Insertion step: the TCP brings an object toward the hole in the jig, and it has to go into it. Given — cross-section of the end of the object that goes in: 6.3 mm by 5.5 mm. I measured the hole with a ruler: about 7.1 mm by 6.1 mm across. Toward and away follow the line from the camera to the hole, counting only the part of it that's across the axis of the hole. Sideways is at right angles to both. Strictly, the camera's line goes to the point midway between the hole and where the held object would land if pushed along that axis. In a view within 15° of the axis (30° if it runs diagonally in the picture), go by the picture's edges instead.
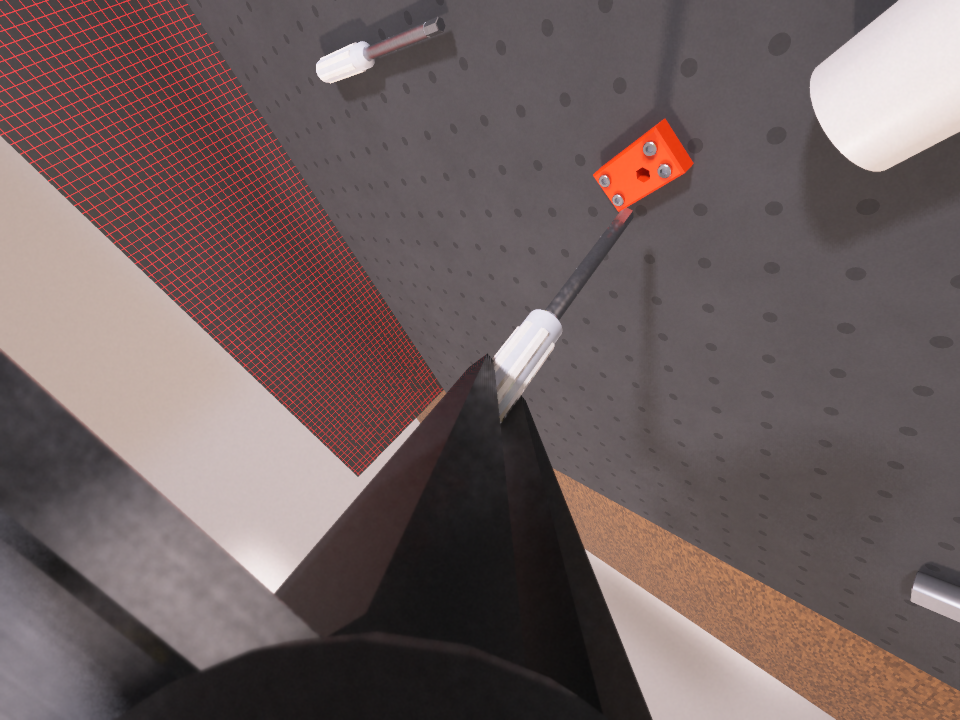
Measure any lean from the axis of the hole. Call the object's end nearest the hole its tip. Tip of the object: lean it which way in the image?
Right

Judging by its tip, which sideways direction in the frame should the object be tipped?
Right

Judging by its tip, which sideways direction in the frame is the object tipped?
Left

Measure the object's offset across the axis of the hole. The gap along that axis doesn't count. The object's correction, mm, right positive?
-6.9 mm

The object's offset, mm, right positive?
6.9 mm

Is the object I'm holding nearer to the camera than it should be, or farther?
It's farther than it should be.

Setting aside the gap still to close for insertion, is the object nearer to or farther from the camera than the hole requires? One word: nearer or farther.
farther

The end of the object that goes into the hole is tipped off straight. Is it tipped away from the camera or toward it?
away
